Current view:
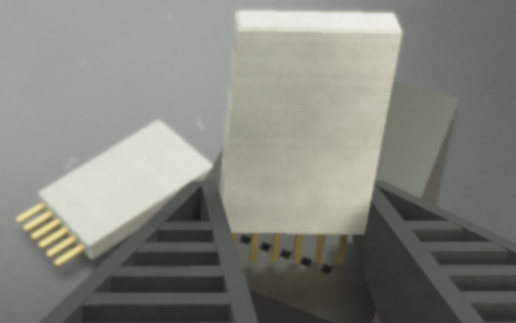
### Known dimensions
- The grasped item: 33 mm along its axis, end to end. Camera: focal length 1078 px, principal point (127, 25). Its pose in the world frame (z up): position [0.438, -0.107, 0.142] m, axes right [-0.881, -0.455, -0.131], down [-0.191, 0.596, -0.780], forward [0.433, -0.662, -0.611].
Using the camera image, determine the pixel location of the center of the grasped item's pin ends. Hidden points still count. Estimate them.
(285, 260)

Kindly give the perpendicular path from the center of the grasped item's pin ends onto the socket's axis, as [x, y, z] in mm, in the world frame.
[1.7, -1.4, 0.2]

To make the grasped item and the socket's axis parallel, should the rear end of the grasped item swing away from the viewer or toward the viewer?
Toward

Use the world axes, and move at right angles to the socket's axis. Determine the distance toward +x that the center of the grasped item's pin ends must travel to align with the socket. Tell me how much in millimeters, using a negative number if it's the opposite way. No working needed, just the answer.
2

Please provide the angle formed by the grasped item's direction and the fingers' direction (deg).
74°

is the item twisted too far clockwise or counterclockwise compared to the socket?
counterclockwise

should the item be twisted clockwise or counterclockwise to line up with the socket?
clockwise

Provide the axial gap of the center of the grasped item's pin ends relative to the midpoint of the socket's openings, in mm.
1 mm

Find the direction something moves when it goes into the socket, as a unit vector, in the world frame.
[0.10, 0.00, -1.00]

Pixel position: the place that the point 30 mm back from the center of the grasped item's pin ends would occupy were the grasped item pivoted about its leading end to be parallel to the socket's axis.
(300, 72)

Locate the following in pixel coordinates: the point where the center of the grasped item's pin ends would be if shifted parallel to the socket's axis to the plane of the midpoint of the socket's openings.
(284, 263)

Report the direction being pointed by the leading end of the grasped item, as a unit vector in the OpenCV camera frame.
[-0.02, 0.85, 0.53]

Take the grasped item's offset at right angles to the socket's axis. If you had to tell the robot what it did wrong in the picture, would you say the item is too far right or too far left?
I'd say it's too far right.

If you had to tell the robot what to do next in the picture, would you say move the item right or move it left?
I'd say move it left.

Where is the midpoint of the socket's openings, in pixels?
(275, 250)

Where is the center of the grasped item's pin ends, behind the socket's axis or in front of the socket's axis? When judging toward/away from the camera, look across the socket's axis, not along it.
In front

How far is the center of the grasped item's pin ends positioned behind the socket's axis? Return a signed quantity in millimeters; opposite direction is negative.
-2

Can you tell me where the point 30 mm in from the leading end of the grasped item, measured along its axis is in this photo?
(314, 44)
